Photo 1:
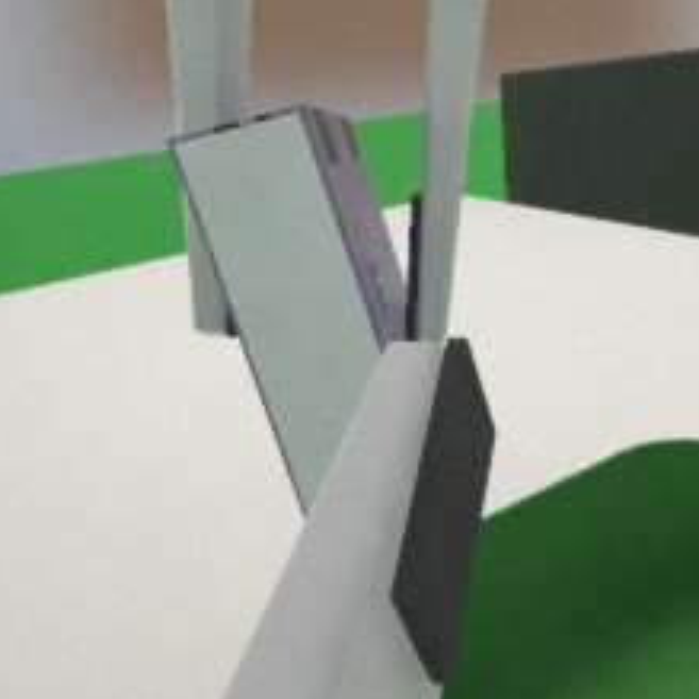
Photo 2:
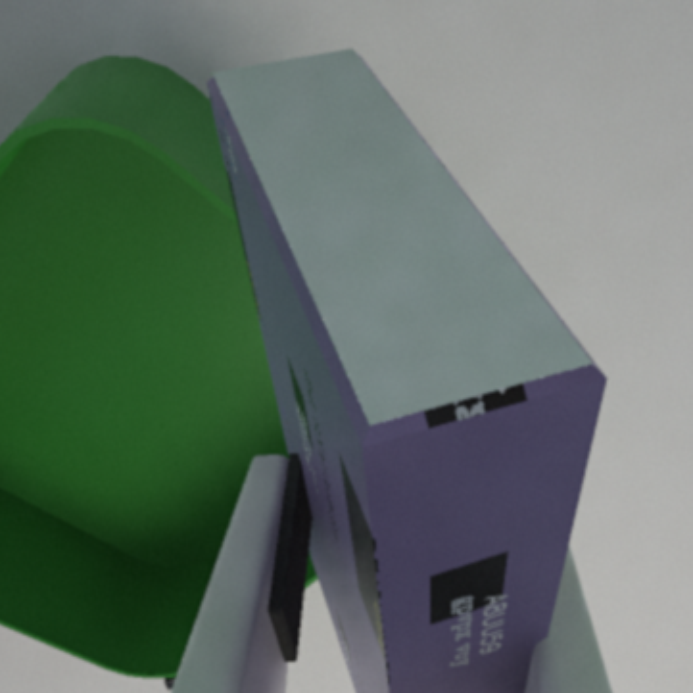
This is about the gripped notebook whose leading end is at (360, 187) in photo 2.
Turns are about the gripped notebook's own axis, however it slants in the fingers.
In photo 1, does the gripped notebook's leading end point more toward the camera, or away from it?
toward

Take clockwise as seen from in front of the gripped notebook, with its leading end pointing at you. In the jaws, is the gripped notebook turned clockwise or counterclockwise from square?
counterclockwise

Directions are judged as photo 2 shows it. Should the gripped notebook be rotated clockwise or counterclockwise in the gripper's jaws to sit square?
clockwise
